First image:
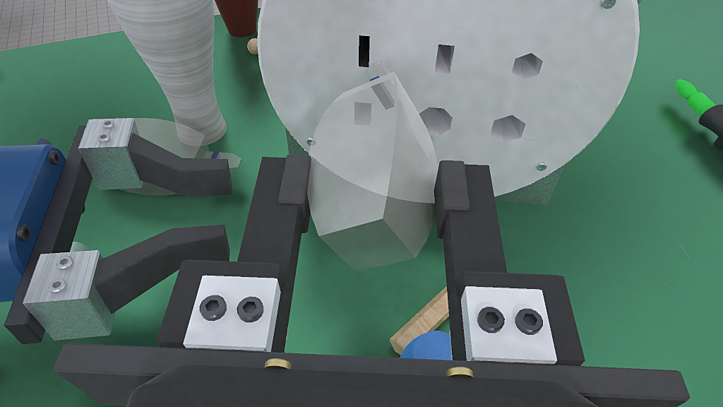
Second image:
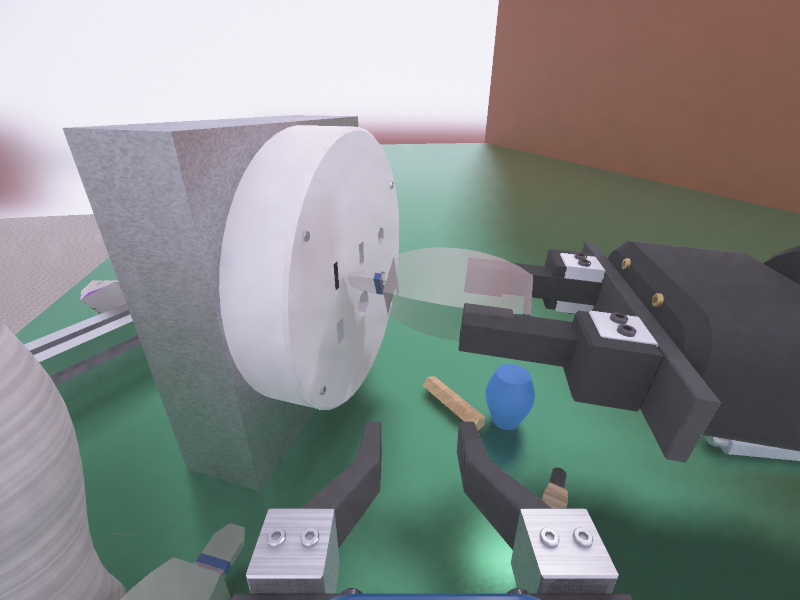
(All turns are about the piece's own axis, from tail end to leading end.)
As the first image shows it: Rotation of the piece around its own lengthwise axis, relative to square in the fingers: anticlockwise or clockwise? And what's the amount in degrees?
anticlockwise, 30.4 deg
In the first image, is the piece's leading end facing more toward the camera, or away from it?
away
